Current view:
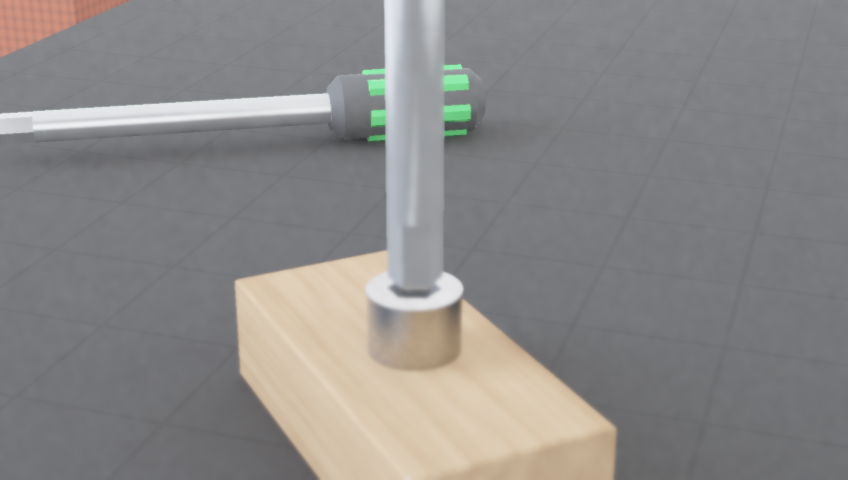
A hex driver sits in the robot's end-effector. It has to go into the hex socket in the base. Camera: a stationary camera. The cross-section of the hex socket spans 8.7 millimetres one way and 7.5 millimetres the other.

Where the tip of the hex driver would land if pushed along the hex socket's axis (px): [415, 324]

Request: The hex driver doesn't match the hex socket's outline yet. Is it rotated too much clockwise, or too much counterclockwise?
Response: It's rotated too much counterclockwise.

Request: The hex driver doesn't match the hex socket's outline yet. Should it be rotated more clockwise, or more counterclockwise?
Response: It should be rotated more clockwise.
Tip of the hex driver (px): [415, 280]

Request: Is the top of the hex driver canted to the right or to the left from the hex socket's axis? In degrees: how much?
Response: 0°

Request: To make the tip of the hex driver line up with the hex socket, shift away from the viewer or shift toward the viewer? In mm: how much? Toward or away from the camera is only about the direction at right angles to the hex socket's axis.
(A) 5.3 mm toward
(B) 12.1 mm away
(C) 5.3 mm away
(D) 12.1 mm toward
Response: B

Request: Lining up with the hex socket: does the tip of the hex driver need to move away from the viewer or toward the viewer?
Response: Away
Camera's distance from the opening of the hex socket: 20.6 cm
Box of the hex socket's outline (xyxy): [387, 277, 441, 299]
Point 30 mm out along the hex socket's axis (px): [413, 99]
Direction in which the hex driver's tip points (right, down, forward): [0.00, 0.92, 0.40]
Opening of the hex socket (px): [414, 288]
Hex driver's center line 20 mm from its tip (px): [415, 147]
